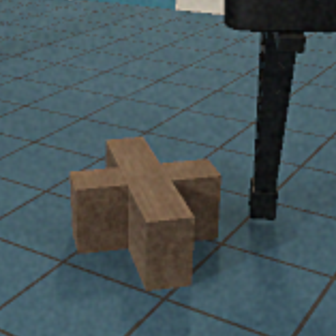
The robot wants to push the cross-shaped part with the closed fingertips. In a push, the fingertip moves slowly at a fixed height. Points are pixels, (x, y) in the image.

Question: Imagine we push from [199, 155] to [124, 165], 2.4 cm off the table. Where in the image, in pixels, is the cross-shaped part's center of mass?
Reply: [144, 205]

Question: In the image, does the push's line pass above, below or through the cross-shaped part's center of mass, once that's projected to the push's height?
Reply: Above it

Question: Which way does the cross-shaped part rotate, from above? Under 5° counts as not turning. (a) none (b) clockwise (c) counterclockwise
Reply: c
